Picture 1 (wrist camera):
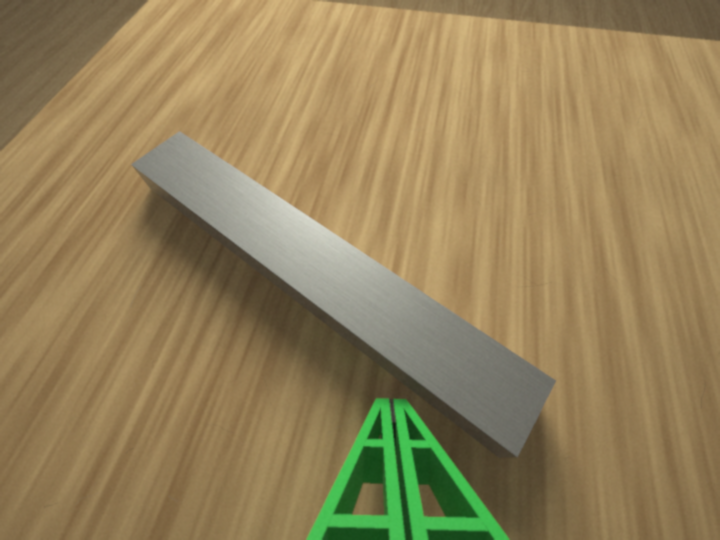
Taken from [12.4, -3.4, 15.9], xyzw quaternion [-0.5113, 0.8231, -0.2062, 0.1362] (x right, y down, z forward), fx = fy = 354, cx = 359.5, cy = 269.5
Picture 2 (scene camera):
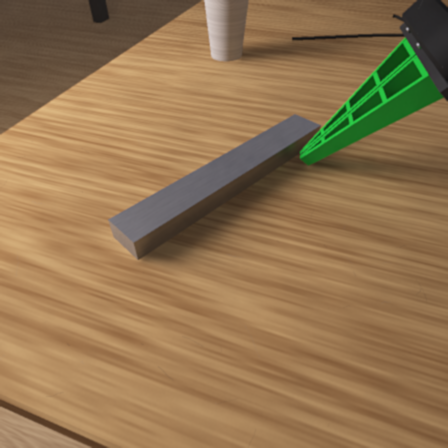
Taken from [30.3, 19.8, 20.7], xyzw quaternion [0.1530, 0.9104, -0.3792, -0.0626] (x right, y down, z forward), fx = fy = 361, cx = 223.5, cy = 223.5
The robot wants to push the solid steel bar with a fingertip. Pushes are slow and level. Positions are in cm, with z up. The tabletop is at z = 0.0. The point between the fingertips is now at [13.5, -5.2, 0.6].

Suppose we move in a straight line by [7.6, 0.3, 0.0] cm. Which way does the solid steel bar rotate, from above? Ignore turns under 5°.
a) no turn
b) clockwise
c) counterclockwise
c
